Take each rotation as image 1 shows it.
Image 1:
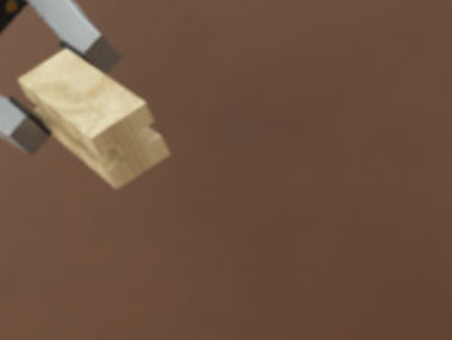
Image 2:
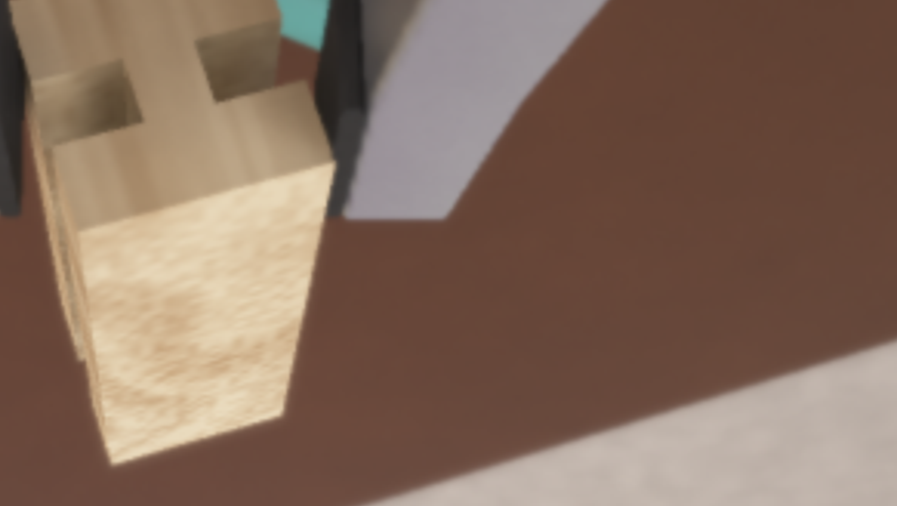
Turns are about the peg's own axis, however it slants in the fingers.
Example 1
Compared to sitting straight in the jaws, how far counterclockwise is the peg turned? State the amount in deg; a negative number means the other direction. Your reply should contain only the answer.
-17

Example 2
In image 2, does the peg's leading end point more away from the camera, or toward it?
Away
